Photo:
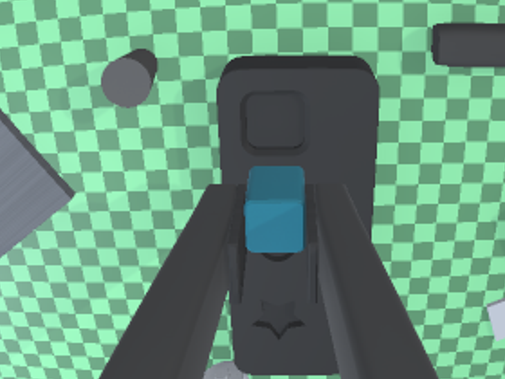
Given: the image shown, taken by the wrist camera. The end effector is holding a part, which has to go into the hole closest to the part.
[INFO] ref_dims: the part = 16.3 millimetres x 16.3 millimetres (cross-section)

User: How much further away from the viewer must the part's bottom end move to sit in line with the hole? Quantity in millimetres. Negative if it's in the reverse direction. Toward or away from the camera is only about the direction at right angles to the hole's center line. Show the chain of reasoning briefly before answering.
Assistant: Leading end at [276, 189], hole at [275, 124]
Gap along the axis ≈ 26.3 mm
Pushed straight in, it lands at [278, 155]
Its miss has a component of 31.0 px away from the viewer
Scale that way ≈ 2.76 px/mm
Offset = 31.0 / 2.76 = 11.2 mm
Answer: -11.2

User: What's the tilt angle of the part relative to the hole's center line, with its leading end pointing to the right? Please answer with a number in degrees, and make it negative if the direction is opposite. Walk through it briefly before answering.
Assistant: Leading end at [276, 189]
20 mm back along its center line: [275, 222]
If it were straight, that would be at [275, 222]
The difference has a component of 0.0 px to the right
At about 3.67 px/mm, that's 0.0 / 3.67 = 0.0 mm
Its back end leans asin(0.0 / 20) = 0° that way
Answer: 0

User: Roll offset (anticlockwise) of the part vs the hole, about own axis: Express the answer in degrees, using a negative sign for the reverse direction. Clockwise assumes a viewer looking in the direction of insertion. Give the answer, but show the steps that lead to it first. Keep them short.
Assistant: Across its leading end, its midline runs from [252, 189] to [301, 189]
Matched to the hole, that would run from [252, 189] to [301, 189]
So it's rolled about 0°
Answer: 0

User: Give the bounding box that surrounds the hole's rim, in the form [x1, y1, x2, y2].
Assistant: [245, 95, 304, 151]

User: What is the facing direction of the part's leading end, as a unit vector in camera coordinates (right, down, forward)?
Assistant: [0.01, -0.46, 0.89]
